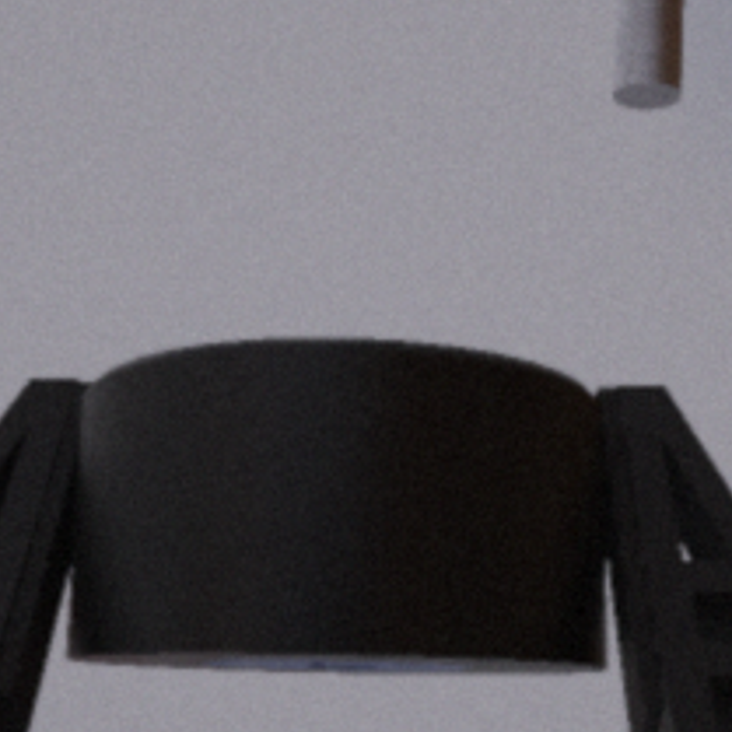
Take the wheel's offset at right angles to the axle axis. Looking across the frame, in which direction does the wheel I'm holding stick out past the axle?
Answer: To the left.

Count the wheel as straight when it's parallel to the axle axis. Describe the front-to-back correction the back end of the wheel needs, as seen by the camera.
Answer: Leaning away from the camera

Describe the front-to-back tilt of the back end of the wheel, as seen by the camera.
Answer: Leaning toward the camera

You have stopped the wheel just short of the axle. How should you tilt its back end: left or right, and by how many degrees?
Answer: Left, 3°
